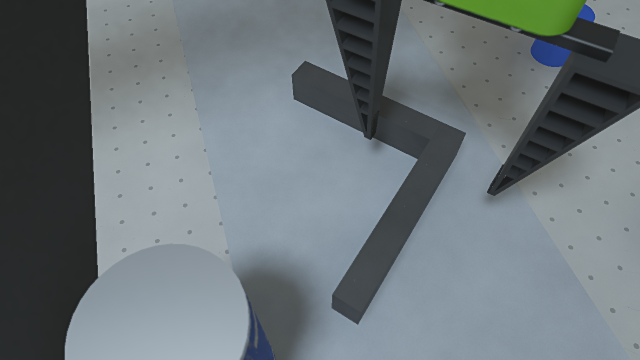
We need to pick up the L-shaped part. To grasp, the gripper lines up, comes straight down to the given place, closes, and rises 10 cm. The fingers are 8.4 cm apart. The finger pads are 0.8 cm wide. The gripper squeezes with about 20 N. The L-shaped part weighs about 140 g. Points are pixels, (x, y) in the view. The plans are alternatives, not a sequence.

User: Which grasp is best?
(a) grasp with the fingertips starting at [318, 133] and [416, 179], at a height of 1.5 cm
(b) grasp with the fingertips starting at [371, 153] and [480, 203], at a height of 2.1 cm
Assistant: (b)
